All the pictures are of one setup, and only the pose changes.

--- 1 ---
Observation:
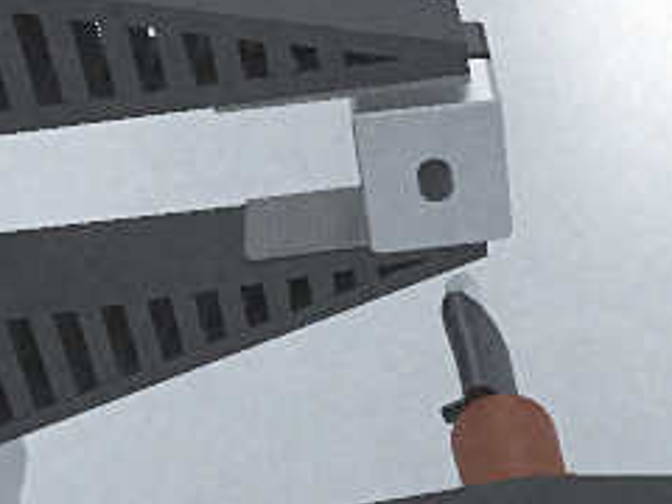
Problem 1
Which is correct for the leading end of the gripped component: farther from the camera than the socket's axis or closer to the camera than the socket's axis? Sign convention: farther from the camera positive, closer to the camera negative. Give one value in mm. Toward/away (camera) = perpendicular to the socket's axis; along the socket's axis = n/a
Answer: +0.4
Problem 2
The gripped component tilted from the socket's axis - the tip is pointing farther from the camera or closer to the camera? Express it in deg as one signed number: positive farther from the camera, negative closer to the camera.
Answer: 0
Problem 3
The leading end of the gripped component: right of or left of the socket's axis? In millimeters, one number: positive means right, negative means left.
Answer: +1.4
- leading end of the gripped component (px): (463, 289)
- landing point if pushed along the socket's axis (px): (446, 181)

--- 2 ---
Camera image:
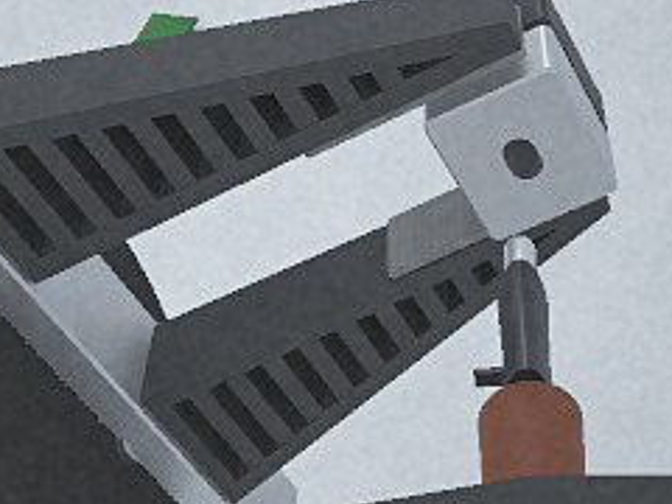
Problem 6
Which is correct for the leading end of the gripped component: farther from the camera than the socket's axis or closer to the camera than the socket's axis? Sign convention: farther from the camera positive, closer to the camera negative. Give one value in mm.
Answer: -4.1
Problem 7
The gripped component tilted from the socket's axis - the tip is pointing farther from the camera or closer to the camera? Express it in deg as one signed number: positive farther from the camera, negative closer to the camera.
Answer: -4
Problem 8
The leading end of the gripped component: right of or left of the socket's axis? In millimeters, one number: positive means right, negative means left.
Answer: -1.3
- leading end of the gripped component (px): (519, 252)
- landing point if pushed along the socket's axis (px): (509, 131)
